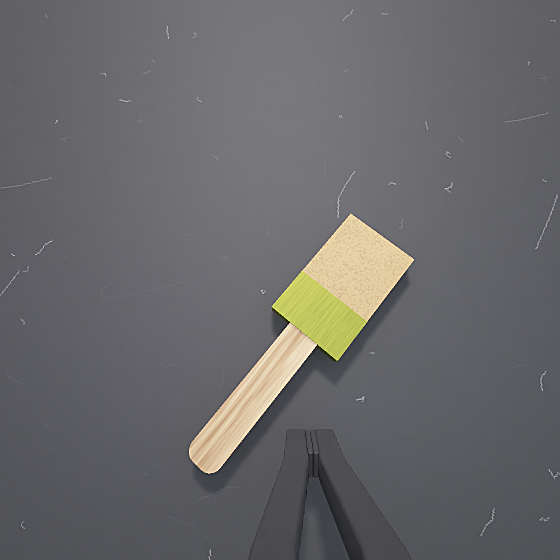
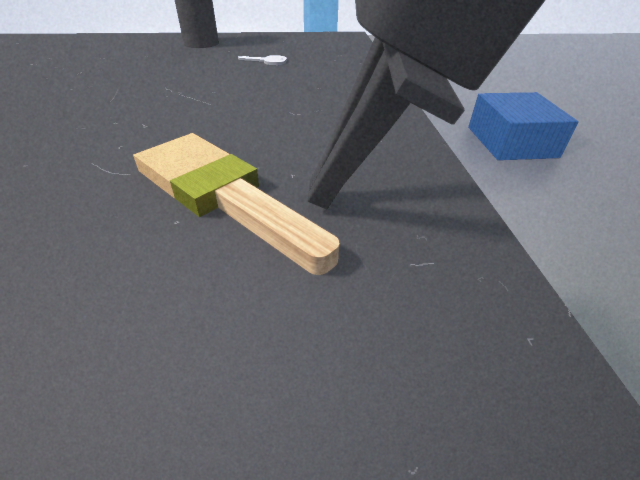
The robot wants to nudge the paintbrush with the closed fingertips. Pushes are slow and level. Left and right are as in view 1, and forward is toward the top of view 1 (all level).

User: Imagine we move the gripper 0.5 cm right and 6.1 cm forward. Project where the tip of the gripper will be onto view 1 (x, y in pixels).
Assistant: (317, 318)

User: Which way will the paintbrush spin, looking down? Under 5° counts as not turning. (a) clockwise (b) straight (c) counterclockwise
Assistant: b
